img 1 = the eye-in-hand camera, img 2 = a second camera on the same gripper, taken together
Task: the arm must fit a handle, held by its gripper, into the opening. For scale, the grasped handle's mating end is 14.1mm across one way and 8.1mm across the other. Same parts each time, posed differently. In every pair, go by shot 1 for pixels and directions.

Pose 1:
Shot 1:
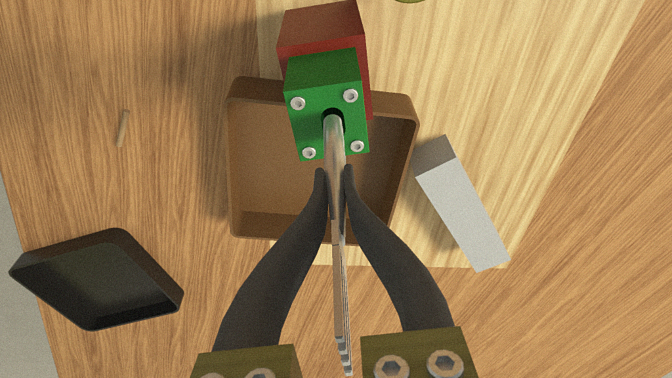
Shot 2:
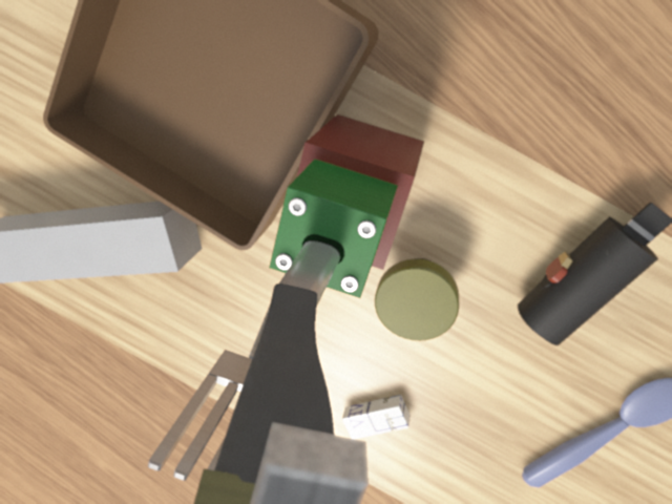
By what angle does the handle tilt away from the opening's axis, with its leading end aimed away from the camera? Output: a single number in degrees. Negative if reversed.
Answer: 0
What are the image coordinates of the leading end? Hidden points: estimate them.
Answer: (333, 123)

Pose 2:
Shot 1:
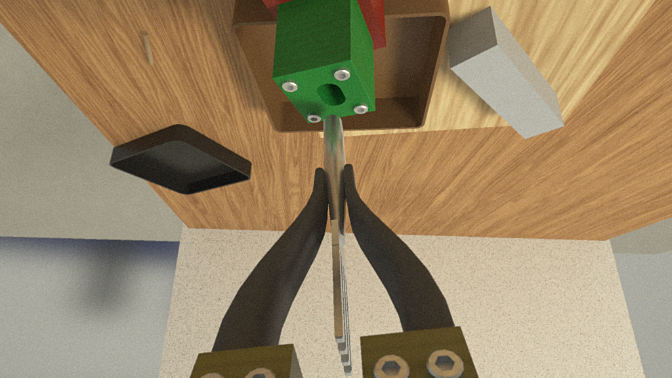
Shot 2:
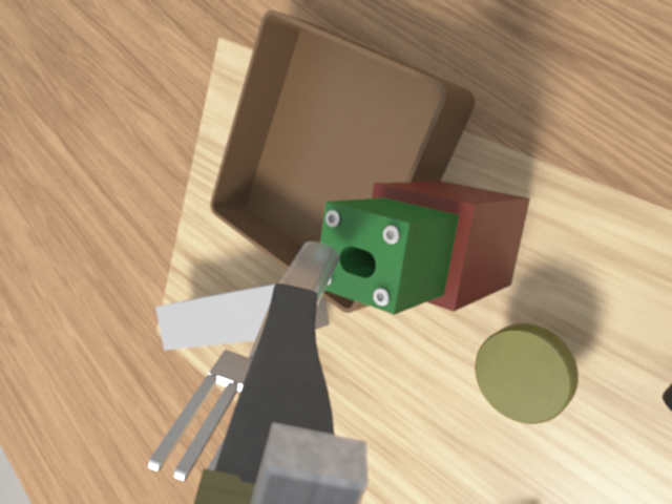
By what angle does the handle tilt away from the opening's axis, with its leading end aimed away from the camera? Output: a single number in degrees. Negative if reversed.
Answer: 29
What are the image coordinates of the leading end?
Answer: (333, 123)
